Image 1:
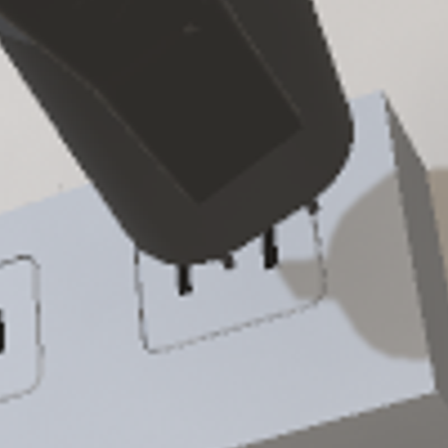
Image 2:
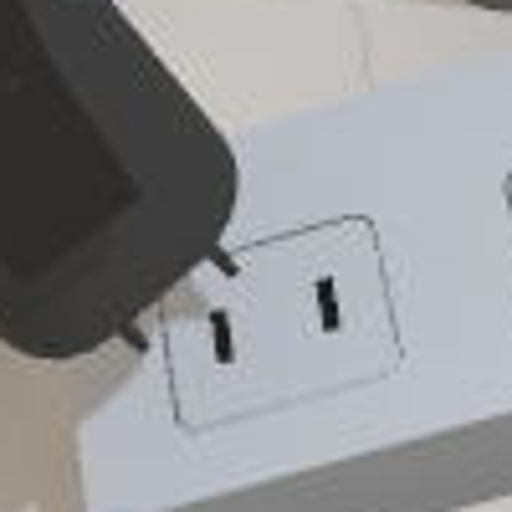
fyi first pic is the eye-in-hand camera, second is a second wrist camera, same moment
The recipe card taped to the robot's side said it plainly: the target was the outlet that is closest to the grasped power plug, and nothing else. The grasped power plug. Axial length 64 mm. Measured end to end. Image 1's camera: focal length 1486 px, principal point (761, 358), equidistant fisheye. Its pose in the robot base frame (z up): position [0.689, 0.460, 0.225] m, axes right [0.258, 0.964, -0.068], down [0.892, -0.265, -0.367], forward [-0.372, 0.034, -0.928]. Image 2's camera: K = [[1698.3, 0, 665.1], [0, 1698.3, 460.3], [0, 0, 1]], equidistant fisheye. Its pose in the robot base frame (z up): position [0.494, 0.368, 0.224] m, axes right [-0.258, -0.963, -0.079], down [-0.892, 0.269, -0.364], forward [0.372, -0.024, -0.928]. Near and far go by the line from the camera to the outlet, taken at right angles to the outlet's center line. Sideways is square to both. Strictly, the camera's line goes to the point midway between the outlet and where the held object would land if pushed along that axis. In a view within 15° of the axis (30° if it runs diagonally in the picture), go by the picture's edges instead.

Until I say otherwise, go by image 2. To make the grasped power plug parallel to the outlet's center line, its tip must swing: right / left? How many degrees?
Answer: 6 degrees left

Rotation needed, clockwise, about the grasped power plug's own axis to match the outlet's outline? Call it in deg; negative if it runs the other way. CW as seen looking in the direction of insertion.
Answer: 23

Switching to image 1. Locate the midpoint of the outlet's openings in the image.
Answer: (225, 259)

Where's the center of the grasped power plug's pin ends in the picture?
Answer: (263, 224)

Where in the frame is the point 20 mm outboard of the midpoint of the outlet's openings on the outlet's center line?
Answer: (164, 189)

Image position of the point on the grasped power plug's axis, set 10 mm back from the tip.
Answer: (243, 185)

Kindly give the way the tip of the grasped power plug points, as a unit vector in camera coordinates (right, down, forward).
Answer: [-0.05, 0.39, 0.92]

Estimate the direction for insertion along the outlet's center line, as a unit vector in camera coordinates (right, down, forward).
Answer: [0.07, 0.37, 0.93]

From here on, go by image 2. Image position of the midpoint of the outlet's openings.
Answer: (274, 320)

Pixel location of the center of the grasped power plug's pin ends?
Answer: (179, 296)

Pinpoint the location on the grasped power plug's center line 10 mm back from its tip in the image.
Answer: (137, 256)

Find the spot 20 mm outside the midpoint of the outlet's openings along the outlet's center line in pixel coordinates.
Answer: (220, 235)

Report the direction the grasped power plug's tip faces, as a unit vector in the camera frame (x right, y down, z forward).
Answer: [0.19, 0.33, 0.92]

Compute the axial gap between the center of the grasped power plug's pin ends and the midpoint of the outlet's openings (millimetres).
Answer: 8.2

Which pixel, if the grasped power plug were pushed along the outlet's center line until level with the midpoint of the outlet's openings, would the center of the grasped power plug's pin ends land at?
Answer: (202, 328)

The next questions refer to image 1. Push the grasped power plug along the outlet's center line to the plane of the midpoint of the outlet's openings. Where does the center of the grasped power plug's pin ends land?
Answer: (285, 252)
